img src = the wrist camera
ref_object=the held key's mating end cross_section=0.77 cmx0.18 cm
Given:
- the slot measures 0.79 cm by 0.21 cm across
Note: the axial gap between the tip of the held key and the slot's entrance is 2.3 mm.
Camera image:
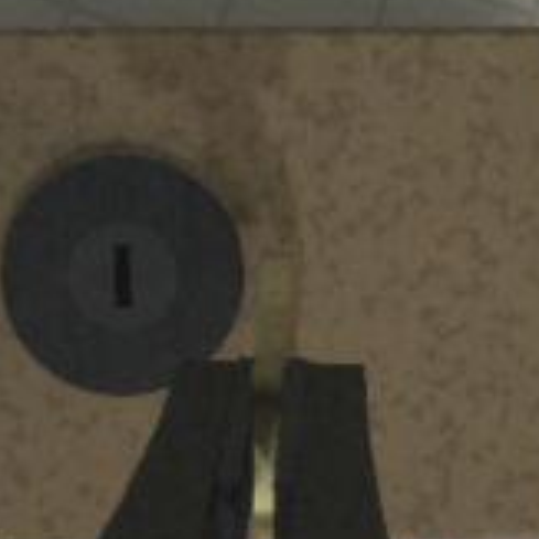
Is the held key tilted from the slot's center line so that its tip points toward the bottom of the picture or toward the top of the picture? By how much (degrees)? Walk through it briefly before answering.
Tip at x=296, y=247
50 mm back along its center line: x=271, y=438
If it were straight, that would be at x=305, y=258
The difference has a component of 182.8 px toward the bottom of the picture
At about 10.26 px/mm, that's 182.8 / 10.26 = 17.8 mm
Its back end leans asin(17.8 / 50) = 21° that way, so its tip points toward the top of the picture
Answer: Up, 21°
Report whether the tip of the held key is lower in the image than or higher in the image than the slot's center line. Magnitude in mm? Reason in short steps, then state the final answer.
Tip at x=296, y=247, slot at x=122, y=276
Gap along the axis ≈ 2.3 mm
Pushed straight in, it lands at x=296, y=247
Its miss has a component of 28.5 px toward the top of the picture
Scale that way ≈ 7.96 px/mm
Offset = 28.5 / 7.96 = 3.6 mm
Answer: Higher, 3.6 mm
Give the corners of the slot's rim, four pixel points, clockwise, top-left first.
x=113, y=244, x=130, y=244, x=131, y=307, x=115, y=307
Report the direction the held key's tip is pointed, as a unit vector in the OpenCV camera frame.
[0.00, -0.41, 0.91]
